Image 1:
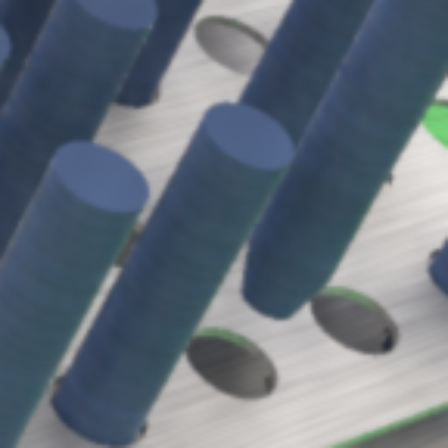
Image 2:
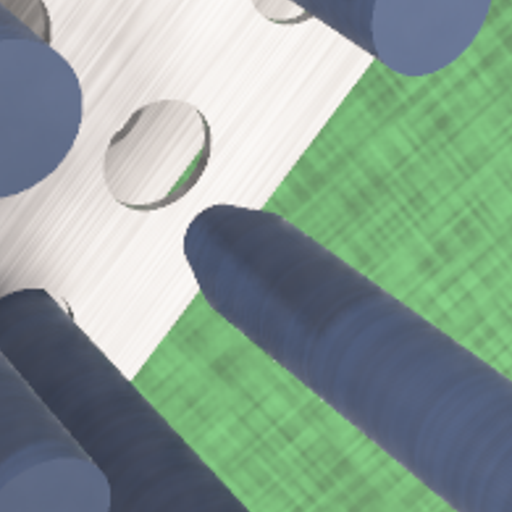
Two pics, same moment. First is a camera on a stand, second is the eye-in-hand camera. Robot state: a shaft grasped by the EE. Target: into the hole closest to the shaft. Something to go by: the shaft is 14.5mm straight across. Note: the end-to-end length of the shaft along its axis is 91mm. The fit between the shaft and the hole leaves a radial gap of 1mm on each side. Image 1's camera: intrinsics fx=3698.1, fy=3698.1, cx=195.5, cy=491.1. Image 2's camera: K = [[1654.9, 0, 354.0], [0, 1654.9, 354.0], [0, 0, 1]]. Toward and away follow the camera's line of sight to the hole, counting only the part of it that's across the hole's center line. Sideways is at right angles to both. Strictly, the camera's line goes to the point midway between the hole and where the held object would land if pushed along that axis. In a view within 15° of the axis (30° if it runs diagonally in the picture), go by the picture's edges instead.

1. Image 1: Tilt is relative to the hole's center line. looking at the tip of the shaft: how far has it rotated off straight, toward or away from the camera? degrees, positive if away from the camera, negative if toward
-4.3°
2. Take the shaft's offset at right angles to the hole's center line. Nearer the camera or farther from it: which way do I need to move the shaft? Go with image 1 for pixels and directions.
Farther from it.
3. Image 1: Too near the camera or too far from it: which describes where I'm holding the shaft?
Too near the camera.
